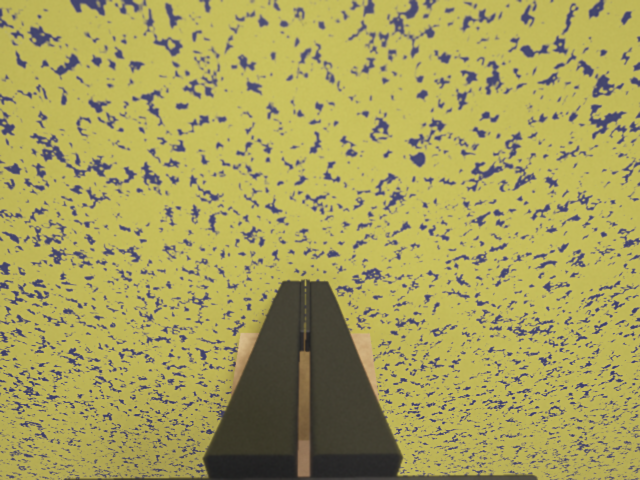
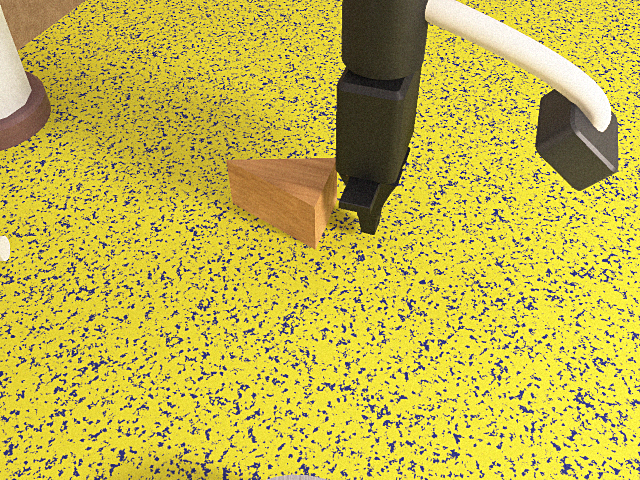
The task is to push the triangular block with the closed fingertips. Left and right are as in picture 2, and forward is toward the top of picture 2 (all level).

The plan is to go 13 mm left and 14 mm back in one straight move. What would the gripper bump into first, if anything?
Nothing
